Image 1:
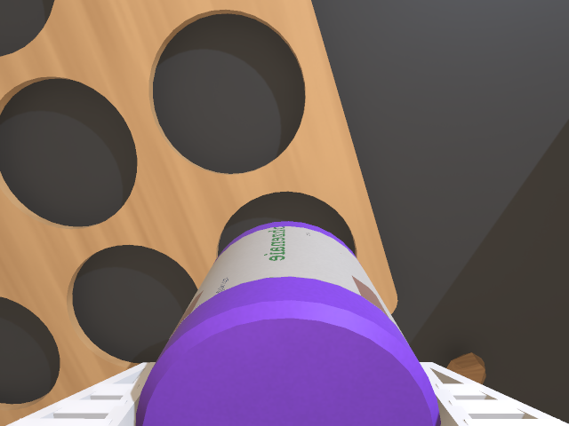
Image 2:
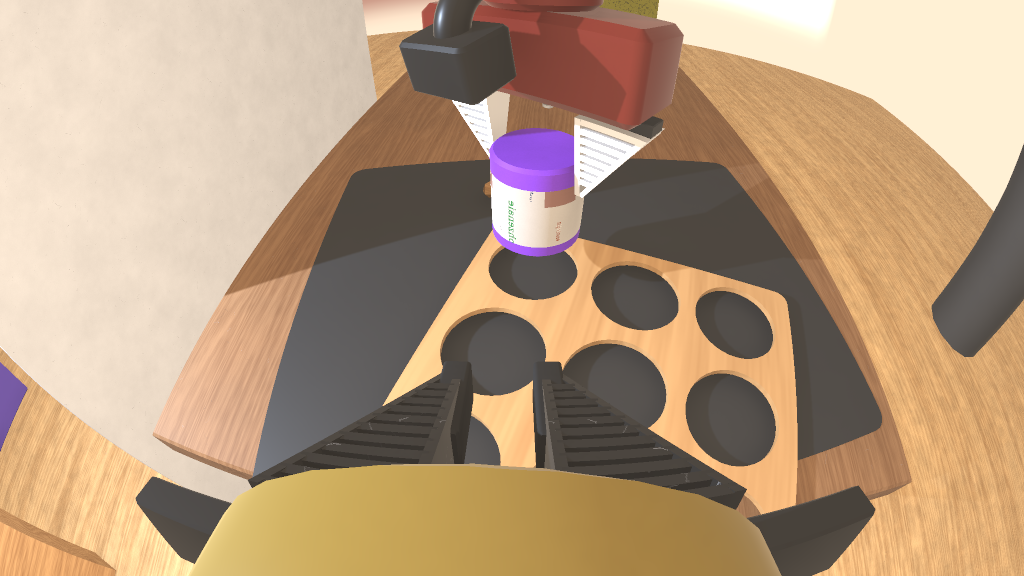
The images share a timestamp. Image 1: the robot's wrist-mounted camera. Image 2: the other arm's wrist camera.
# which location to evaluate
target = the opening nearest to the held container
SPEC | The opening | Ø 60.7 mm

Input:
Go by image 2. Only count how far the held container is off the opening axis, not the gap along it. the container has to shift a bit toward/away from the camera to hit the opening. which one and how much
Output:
toward, 1.0 mm

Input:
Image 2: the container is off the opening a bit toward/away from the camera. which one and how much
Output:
away, 1.0 mm

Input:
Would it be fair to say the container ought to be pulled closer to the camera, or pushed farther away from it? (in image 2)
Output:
pulled
